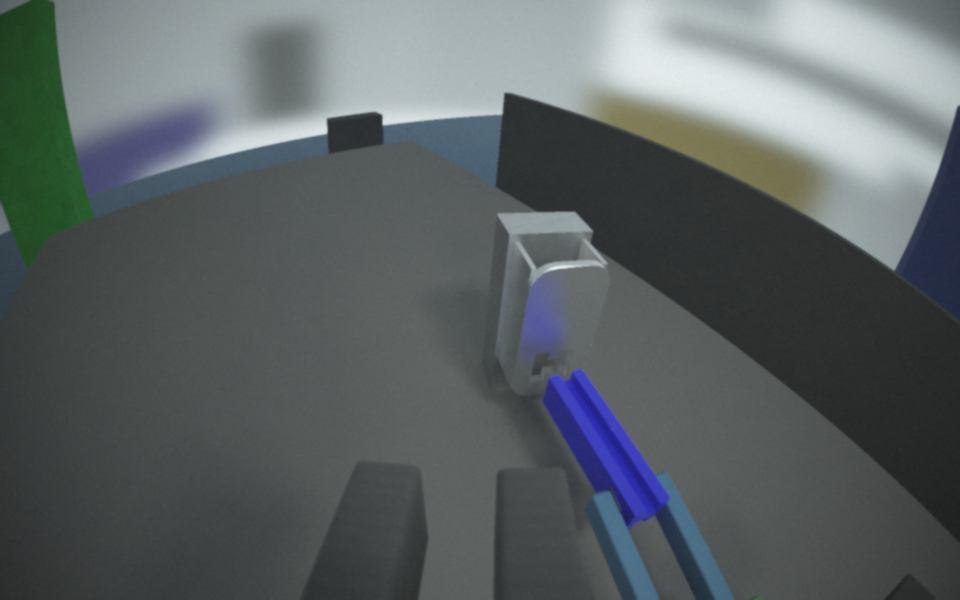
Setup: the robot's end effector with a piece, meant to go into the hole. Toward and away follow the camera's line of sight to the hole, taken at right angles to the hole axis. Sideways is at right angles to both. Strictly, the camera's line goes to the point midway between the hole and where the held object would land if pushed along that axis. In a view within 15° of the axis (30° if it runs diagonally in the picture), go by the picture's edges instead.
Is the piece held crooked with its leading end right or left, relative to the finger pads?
Left
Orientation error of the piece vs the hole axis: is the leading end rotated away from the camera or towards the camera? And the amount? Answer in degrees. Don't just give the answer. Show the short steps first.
If it were straight, the piece would be seen about 55° from end-on
It's seen about 59° from end-on
Its back end leans 59 - 55 = 4° away from the camera, so its leading end points towards the camera
=> 4° towards
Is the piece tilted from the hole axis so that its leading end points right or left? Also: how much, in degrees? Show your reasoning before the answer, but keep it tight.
Leading end at x=561, y=385
50 mm back along its center line: x=599, y=443
If it were straight, that would be at x=591, y=445
The difference has a component of 7.8 px right
At about 1.67 px/mm, that's 7.8 / 1.67 = 4.7 mm
Its back end leans asin(4.7 / 50) = 5° that way, so its leading end points left
=> 5° left
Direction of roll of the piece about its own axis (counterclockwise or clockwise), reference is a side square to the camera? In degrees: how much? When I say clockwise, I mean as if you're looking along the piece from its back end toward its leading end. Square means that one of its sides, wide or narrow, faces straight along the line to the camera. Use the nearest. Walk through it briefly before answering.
Across its leading end, its midline runs from x=545, y=389 to x=577, y=381
Square to the camera, that would run from x=546, y=395 to x=577, y=375
So it's rolled about 32° clockwise
=> 32° clockwise
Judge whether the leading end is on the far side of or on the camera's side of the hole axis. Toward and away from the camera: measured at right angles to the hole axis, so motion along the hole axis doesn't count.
Far side
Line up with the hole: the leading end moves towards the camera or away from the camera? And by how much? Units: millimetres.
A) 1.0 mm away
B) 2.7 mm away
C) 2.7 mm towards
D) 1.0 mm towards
C
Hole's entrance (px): x=551, y=365
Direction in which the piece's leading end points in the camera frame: [-0.34, -0.59, 0.73]
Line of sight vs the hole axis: 52°
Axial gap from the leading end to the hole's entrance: 16.9 mm
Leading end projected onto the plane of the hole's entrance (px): x=552, y=367
